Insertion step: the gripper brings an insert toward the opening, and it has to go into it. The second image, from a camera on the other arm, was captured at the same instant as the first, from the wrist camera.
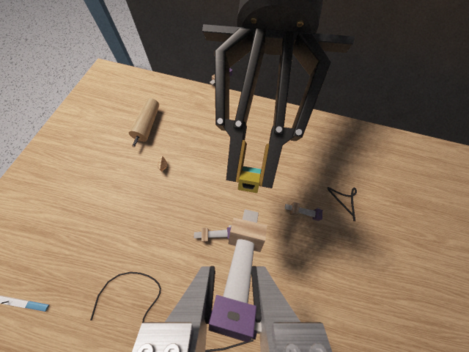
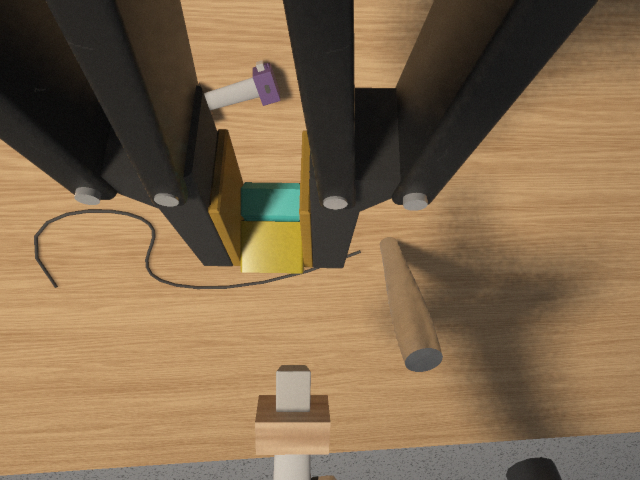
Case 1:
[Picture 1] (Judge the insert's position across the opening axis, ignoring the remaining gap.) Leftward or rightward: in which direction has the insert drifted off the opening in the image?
Rightward

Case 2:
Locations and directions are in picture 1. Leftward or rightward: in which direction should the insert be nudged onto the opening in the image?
Leftward

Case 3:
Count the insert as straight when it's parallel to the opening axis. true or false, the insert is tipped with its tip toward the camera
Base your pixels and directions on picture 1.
true

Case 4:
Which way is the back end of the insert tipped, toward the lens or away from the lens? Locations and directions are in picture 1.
Away from the lens

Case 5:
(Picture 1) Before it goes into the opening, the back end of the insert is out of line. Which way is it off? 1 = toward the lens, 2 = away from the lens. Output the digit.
2
